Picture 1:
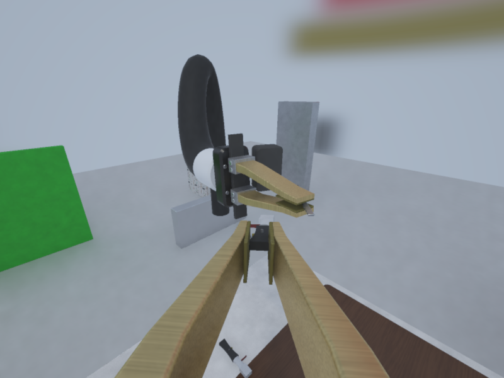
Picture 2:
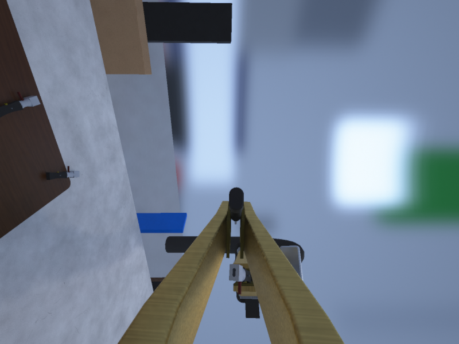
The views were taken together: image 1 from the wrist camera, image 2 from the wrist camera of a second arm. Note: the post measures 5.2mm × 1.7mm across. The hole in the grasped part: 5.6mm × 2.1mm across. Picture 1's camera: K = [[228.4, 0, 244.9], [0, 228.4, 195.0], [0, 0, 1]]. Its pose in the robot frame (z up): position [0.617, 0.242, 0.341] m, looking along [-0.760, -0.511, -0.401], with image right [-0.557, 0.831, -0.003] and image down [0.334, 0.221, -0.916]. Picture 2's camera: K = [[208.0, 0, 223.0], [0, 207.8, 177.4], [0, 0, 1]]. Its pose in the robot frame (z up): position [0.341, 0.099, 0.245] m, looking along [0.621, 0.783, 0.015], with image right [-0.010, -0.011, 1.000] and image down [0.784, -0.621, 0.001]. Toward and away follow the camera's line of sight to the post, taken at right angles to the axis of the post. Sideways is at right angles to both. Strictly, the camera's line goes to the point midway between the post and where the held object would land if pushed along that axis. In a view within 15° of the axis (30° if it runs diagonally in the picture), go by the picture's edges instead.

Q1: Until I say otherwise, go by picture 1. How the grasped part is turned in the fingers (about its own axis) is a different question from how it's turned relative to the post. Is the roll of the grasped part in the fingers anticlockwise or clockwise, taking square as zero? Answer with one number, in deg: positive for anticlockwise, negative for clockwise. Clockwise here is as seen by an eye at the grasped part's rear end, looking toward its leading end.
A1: 3

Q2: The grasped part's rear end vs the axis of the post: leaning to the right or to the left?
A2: left

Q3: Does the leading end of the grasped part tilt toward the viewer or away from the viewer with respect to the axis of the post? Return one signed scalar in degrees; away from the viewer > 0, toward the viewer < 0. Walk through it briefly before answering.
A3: Leading end at (267, 219)
50 mm back along its center line: (260, 239)
If it were straight, that would be at (274, 258)
The difference has a component of 20.0 px toward the viewer
At about 1.56 px/mm, that's 20.0 / 1.56 = 12.8 mm
Its rear end leans asin(12.8 / 50) = 15° that way, so its leading end points away from the viewer
Answer: 15
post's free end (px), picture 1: (311, 215)
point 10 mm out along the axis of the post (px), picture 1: (314, 221)
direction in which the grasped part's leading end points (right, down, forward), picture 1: [0.17, -0.13, 0.98]
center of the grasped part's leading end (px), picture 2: (234, 272)
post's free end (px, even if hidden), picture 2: (235, 220)
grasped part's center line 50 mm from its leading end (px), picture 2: (246, 275)
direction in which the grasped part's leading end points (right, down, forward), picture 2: [-0.26, -0.45, -0.85]
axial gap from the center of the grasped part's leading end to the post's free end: 3.8 mm
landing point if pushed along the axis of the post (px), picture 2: (234, 272)
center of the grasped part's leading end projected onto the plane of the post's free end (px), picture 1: (267, 217)
